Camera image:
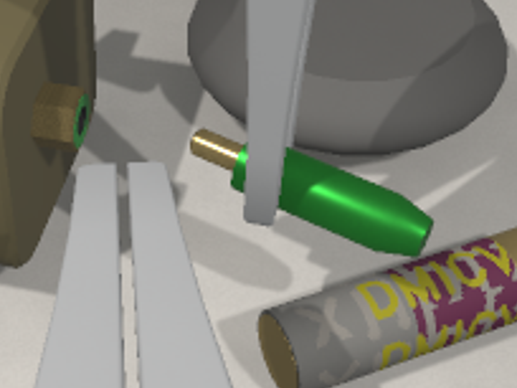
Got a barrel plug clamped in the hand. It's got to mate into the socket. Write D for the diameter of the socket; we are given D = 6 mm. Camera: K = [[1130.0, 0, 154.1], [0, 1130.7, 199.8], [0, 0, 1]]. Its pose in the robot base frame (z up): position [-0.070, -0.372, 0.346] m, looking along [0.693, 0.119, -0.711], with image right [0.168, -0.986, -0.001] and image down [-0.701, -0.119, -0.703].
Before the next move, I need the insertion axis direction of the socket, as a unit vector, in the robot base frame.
[0.08, 1.00, 0.00]
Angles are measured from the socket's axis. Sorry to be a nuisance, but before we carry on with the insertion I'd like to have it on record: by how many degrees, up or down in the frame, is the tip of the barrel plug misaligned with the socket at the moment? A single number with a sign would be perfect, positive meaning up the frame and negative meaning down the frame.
+13°
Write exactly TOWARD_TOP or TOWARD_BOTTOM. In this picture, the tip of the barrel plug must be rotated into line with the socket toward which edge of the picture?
TOWARD_BOTTOM
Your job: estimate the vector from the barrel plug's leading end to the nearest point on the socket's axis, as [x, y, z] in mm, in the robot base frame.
[0.0, 0.0, 0.1]
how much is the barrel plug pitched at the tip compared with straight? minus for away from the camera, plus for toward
-12°
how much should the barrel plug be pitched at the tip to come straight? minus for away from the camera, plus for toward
+12°
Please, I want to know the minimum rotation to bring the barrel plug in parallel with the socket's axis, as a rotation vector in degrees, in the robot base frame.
[-2, 0, 17]
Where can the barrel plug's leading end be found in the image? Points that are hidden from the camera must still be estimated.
[194, 139]
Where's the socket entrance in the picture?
[81, 120]
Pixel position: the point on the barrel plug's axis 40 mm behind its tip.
[388, 223]
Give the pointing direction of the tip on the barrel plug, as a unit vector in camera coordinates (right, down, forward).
[-0.85, -0.39, 0.35]
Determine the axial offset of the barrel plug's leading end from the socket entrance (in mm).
22.5 mm
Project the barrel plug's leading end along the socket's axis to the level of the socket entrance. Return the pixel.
[81, 121]
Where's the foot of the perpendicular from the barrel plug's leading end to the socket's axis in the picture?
[194, 139]
